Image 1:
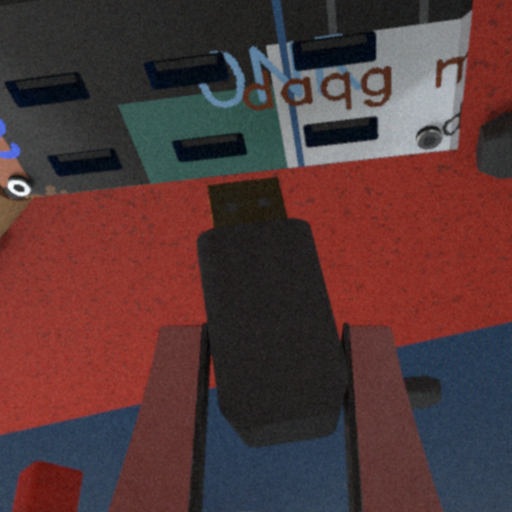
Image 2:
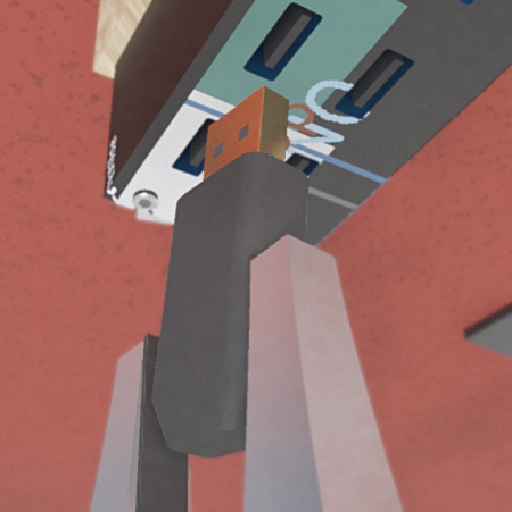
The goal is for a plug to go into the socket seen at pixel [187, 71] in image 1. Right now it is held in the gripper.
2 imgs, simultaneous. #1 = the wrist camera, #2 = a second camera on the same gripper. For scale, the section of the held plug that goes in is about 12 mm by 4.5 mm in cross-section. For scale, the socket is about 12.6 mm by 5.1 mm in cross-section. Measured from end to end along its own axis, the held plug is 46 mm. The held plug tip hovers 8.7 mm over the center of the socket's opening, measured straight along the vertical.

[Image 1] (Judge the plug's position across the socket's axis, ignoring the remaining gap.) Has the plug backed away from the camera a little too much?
Yes
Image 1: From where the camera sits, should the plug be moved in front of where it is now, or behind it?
in front
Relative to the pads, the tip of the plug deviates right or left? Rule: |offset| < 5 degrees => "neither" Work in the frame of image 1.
Left
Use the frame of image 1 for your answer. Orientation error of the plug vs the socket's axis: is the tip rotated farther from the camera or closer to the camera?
Farther
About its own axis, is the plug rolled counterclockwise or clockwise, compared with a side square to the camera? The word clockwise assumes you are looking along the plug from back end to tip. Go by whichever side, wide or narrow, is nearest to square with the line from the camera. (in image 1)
Clockwise
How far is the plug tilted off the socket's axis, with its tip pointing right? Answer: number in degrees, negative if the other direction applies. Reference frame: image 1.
-9
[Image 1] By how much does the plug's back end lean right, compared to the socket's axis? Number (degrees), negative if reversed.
+9
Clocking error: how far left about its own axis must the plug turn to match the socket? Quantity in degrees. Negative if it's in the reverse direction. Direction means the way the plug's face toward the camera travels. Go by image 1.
+9
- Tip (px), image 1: x=243, y=189
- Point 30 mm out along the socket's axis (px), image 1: x=171, y=217
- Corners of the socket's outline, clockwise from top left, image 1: x=142, y=62, x=223, y=51, x=230, y=80, x=152, y=90
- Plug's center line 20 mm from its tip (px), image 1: x=261, y=282
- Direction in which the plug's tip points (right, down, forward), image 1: [-0.17, -0.84, 0.51]
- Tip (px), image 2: x=247, y=113
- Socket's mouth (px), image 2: x=373, y=85
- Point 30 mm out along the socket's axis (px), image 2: x=396, y=257
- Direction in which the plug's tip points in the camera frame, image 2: [0.09, -0.92, 0.38]
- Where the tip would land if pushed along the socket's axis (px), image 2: x=246, y=67
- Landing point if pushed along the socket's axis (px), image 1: x=244, y=153
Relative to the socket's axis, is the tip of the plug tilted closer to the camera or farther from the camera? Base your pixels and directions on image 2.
Closer
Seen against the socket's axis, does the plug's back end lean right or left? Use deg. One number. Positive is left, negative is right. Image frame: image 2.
+6
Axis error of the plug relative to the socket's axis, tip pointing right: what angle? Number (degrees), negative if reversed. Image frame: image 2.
+6
